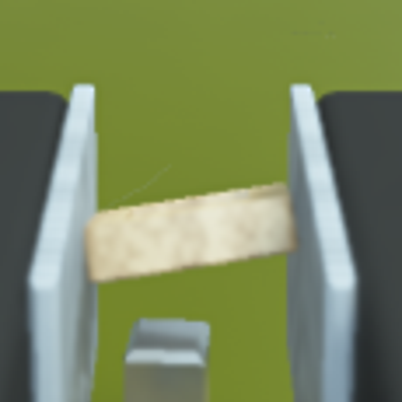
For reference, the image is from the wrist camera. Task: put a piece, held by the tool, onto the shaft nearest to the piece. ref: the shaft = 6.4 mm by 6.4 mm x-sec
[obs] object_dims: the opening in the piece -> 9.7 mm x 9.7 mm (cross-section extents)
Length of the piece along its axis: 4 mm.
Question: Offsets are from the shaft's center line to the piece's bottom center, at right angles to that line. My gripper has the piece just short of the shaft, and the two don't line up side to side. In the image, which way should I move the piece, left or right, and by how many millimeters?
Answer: Left, 2.3 mm

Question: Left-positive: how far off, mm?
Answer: -2.3 mm

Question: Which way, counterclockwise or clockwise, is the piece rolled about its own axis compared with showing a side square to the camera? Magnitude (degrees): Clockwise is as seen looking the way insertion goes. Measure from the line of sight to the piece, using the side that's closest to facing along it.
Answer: 2° clockwise

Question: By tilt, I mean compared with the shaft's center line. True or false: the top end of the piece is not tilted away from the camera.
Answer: False

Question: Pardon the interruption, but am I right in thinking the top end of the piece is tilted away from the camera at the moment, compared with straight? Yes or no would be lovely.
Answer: Yes

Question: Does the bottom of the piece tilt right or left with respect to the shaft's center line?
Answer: right

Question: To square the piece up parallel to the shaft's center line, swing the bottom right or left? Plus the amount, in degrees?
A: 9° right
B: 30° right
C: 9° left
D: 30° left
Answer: C

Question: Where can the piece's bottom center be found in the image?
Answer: (196, 257)

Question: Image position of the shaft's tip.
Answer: (167, 334)

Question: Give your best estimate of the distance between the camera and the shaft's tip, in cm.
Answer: 12.5 cm

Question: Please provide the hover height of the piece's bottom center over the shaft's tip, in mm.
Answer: 6.9

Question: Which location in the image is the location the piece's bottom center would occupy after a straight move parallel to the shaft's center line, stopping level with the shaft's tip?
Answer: (196, 335)
